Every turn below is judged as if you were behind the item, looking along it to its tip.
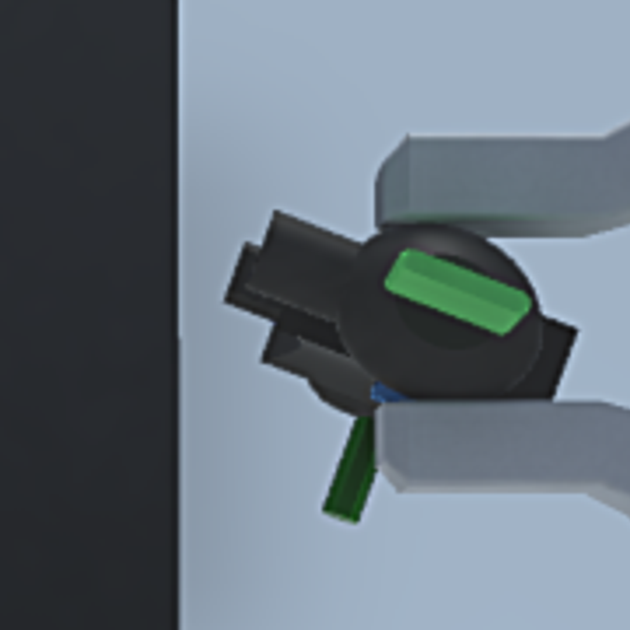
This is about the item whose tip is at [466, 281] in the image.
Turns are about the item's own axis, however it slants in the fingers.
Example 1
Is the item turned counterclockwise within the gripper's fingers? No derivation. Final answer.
Yes
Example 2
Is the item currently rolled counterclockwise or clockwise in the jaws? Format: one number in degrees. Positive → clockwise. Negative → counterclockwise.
-21
